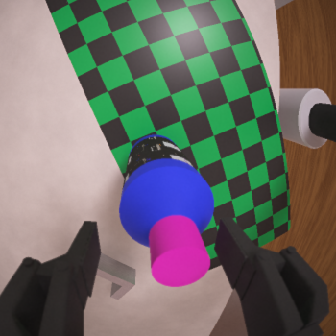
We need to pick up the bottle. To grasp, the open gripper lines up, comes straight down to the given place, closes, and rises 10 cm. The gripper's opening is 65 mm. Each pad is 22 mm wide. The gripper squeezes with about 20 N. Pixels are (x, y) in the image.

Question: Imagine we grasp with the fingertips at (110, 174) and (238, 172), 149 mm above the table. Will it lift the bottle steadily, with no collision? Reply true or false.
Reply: false
